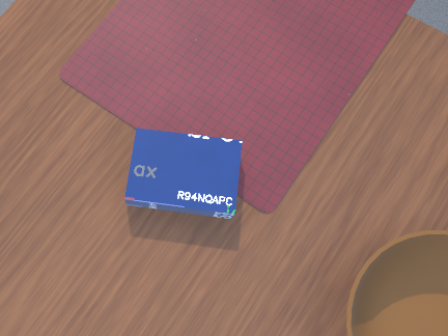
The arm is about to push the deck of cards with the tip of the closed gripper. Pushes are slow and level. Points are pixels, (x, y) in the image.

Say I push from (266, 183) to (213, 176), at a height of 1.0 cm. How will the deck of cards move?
It slides along with almost no turn.
